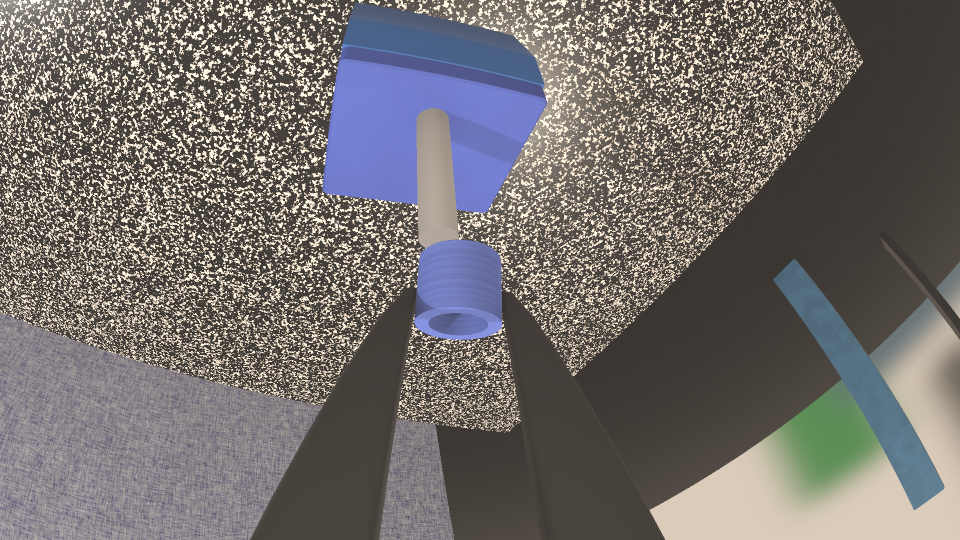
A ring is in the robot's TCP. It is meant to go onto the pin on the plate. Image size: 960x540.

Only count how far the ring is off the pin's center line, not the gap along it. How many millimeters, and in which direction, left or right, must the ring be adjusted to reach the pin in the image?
6.3 mm, left
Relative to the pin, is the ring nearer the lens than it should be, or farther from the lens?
Nearer
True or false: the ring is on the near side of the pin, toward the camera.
True
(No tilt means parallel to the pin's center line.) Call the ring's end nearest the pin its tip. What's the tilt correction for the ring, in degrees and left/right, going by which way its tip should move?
6.1° left
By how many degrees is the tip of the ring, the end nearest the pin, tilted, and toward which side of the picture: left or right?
6.1° to the right
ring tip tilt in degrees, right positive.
6.1
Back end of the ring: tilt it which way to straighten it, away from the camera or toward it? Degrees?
Toward the camera, 2.9°
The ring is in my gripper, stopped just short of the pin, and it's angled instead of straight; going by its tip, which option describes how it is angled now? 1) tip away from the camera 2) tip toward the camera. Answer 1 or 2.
2
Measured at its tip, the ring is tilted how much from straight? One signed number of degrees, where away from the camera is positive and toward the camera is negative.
-2.9°
